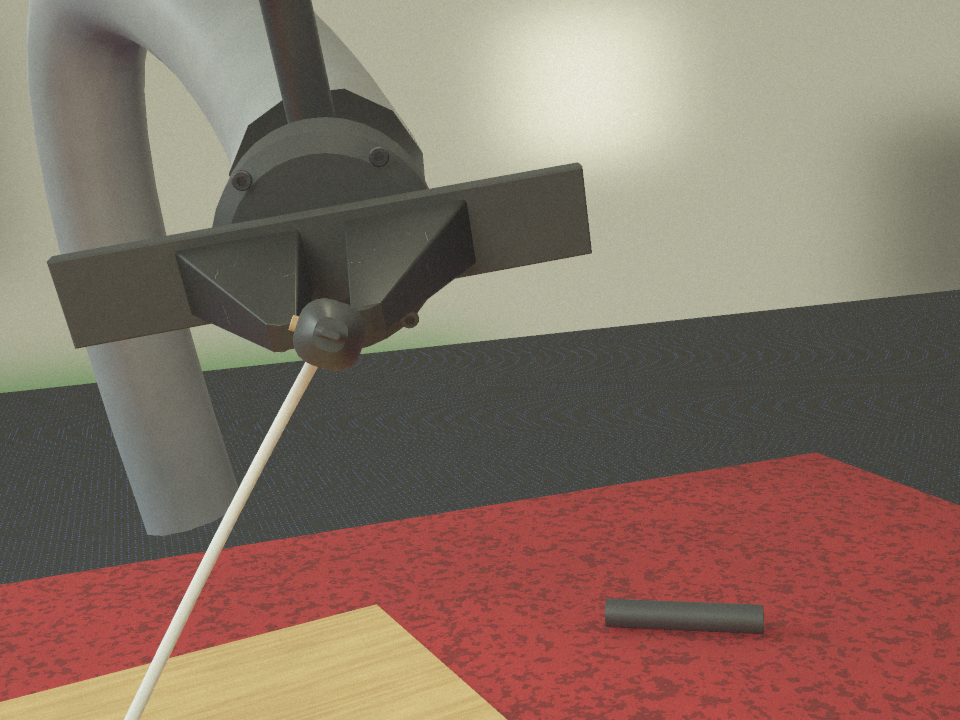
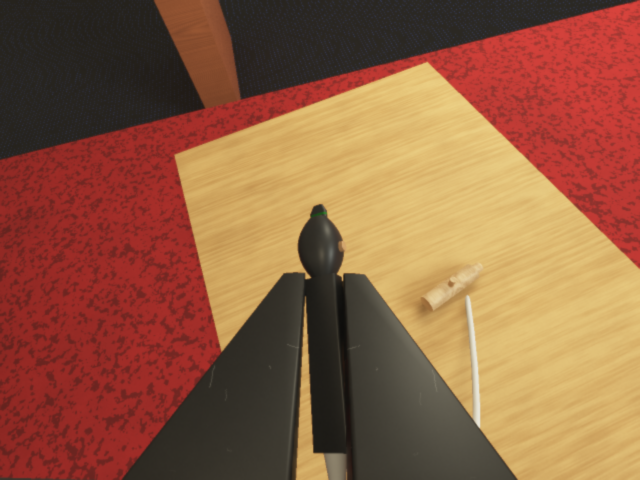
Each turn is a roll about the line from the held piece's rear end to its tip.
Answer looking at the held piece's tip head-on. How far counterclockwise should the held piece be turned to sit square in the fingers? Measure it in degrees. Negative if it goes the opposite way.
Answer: 29
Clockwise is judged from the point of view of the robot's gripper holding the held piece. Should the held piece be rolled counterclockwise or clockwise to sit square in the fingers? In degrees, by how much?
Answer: 29° clockwise
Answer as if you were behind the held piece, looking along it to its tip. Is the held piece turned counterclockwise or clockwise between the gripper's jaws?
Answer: counterclockwise
